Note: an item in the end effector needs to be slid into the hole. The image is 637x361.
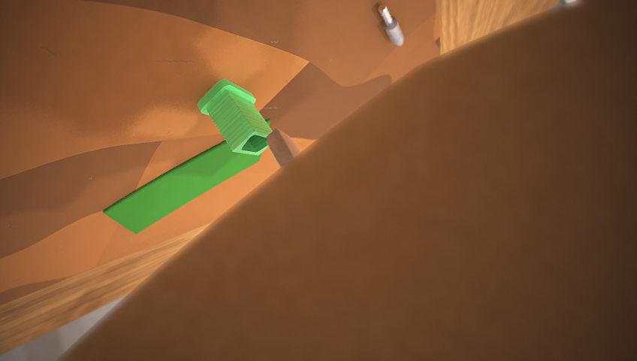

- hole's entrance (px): x=256, y=144
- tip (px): x=277, y=136
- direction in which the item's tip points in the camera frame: [-0.51, -0.85, 0.16]
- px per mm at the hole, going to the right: 2.8
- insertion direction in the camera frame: [-0.59, -0.80, 0.13]
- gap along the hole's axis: 4.5 mm
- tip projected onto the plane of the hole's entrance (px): x=269, y=126
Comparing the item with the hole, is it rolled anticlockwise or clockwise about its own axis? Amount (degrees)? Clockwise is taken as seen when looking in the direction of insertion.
clockwise, 4 deg
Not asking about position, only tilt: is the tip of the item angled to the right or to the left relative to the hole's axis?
right
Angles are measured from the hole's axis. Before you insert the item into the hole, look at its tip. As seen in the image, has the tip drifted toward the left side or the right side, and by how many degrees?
The right side, 5 degrees
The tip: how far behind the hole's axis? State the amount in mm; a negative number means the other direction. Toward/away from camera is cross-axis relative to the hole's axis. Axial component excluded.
-6.6
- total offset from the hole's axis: 9.8 mm
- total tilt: 5 deg
